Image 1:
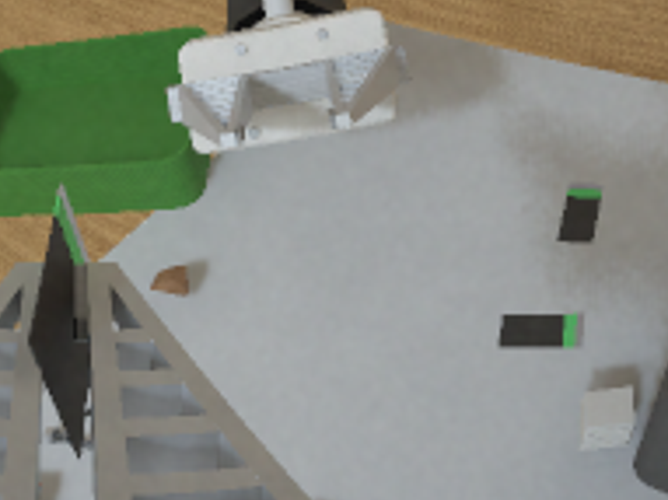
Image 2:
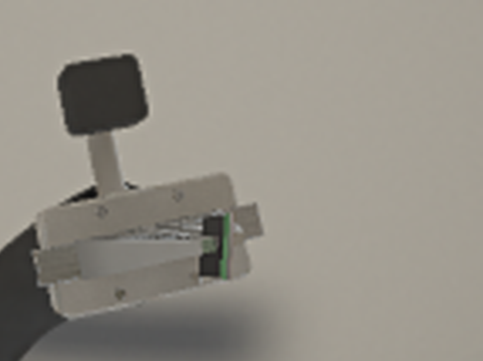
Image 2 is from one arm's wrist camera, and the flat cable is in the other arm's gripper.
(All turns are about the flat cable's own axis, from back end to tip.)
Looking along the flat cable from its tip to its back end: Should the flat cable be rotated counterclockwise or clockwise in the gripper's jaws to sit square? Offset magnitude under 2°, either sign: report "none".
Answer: Counterclockwise
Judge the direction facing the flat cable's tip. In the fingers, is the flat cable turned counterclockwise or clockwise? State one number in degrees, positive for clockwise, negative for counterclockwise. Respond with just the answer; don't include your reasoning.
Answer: 17
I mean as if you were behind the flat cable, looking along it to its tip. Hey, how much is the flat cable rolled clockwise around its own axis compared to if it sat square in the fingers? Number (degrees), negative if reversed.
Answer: -17
